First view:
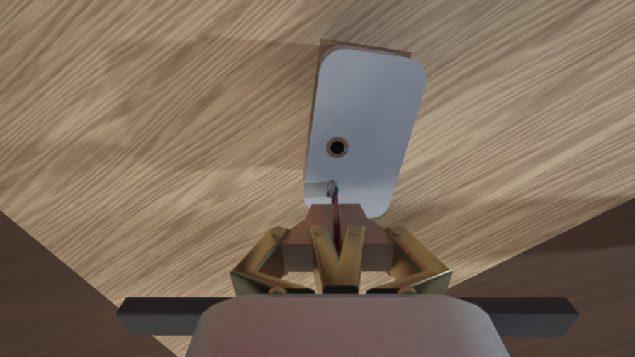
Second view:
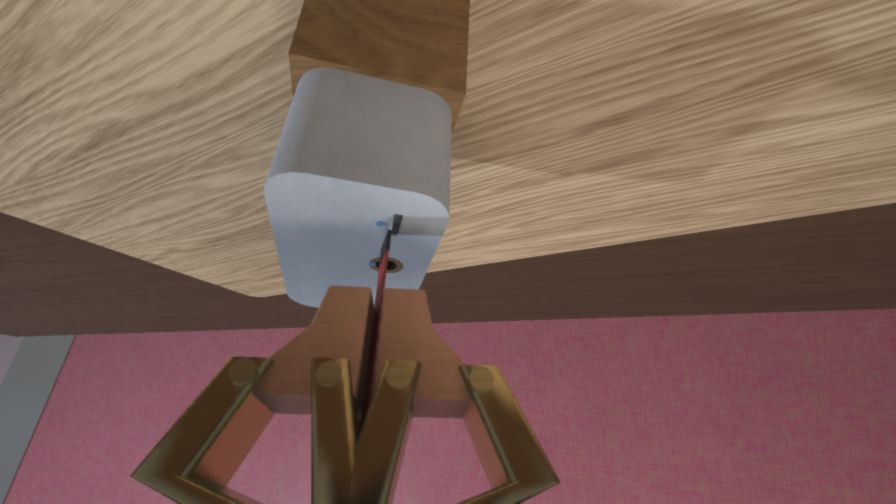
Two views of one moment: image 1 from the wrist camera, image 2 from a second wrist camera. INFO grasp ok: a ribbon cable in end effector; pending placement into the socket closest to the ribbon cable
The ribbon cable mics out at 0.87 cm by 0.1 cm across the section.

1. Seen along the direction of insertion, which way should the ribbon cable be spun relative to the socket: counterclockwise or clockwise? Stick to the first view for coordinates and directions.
It should be spun counterclockwise.

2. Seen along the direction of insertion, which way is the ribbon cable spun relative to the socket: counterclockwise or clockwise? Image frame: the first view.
It's spun clockwise.

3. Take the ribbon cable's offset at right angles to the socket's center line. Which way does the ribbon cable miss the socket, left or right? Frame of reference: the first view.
right

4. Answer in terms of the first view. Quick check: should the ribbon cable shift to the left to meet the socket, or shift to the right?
It should shift to the left.

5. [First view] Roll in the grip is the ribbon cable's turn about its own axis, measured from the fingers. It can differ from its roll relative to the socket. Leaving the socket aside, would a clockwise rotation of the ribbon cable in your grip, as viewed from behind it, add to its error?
Yes

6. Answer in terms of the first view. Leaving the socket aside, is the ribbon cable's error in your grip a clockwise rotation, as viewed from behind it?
Yes

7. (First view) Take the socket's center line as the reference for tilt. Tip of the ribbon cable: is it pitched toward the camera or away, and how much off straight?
Toward, 4°

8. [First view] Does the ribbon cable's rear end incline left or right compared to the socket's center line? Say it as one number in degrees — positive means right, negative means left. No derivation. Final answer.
-1

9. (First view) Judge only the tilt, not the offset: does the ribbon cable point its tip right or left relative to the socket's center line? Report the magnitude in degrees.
right, 1°
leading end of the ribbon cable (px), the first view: x=334, y=189
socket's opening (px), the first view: x=329, y=188
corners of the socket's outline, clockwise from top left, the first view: x=329, y=180, x=333, y=180, x=330, y=197, x=326, y=197
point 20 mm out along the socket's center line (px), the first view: x=331, y=211
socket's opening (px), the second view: x=396, y=225
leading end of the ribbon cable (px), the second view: x=387, y=227
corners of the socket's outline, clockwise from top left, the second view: x=394, y=214, x=402, y=215, x=397, y=236, x=389, y=235
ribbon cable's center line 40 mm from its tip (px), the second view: x=369, y=381
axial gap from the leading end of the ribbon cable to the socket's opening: 0.5 mm
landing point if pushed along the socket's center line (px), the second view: x=387, y=225
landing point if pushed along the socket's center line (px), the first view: x=334, y=188
